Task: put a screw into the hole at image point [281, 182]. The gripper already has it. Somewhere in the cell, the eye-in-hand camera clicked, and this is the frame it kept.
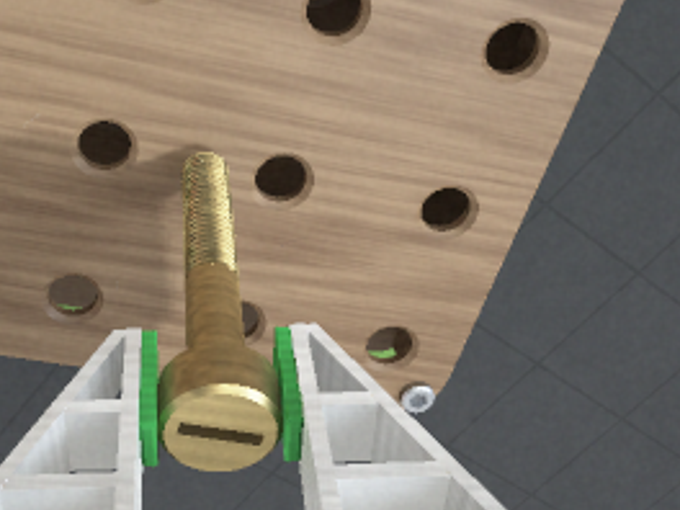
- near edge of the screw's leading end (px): (200, 151)
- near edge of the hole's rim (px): (277, 159)
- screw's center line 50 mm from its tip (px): (217, 387)
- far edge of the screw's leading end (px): (209, 189)
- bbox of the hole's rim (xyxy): [256, 158, 307, 204]
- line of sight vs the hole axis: 29°
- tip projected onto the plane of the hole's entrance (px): (203, 163)
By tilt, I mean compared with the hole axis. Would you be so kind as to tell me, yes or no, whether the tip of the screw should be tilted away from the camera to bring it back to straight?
Yes
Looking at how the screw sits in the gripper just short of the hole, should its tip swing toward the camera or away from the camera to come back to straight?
Its tip should swing 5° away from the camera.
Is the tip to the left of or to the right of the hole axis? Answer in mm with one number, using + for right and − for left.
-12.3
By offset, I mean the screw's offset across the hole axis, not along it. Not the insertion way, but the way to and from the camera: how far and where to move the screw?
6.9 mm farther from the camera
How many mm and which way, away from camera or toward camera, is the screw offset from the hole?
6.9 mm toward the camera.
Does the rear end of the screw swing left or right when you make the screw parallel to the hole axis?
right
